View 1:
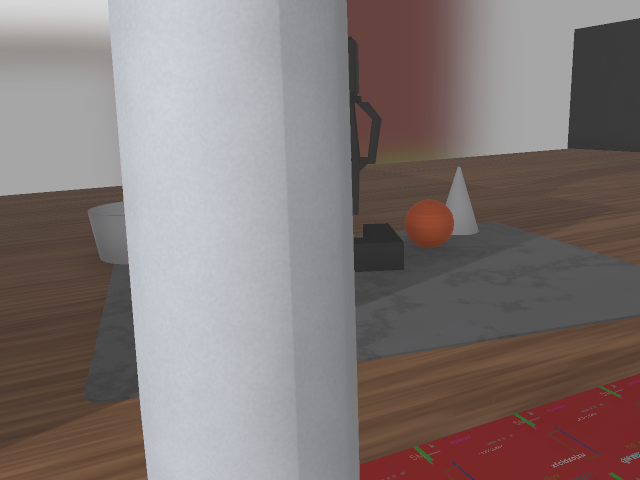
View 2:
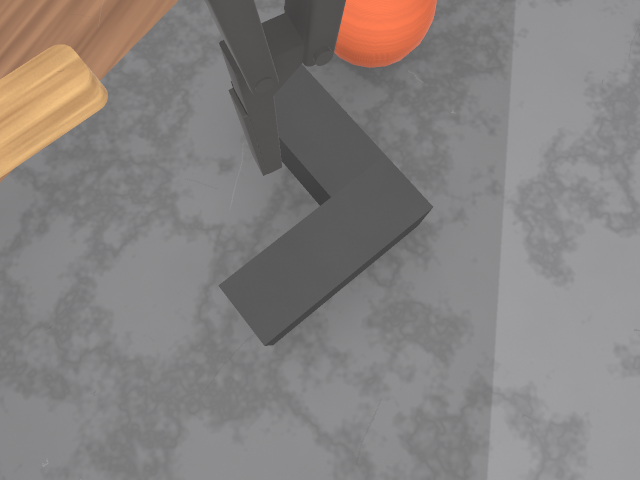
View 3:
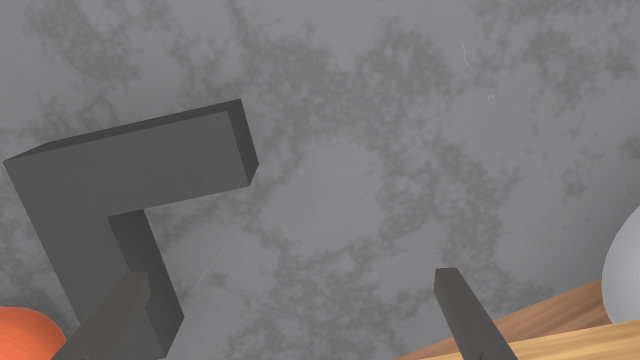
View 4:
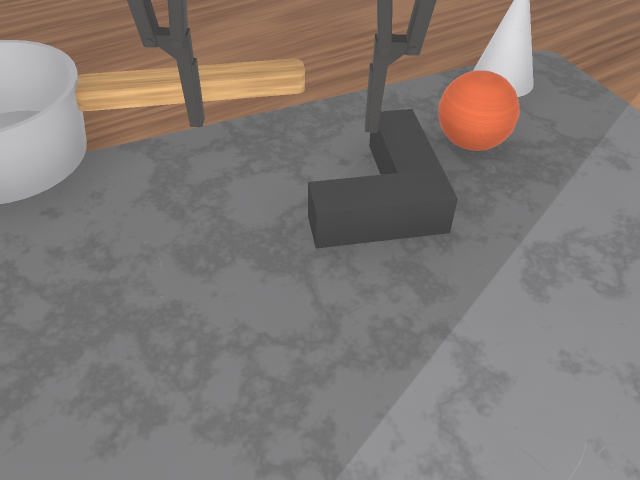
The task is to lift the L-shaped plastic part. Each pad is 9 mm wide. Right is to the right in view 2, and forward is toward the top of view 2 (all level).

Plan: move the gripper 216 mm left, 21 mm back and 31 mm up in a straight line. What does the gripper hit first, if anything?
Nothing
